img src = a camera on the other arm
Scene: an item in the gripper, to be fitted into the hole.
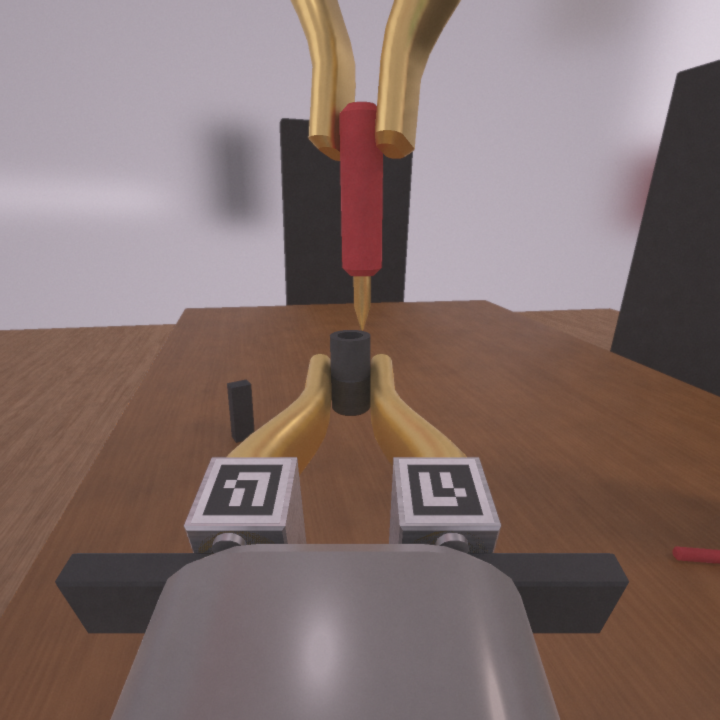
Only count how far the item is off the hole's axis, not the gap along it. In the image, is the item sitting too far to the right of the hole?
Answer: Yes
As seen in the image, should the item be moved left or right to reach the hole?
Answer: Left
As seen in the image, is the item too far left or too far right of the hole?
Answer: Too far right
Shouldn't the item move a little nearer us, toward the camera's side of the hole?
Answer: No
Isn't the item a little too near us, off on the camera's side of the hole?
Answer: Yes
